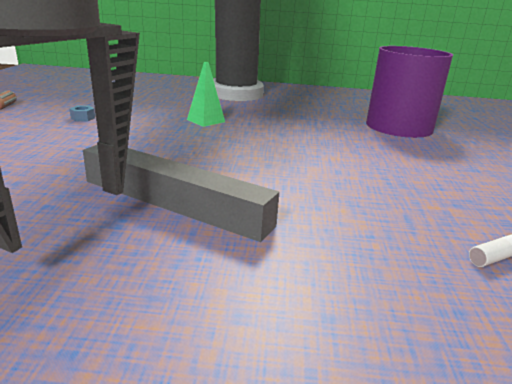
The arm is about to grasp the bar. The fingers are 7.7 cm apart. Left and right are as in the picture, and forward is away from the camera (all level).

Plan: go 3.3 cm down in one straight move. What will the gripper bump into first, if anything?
The table
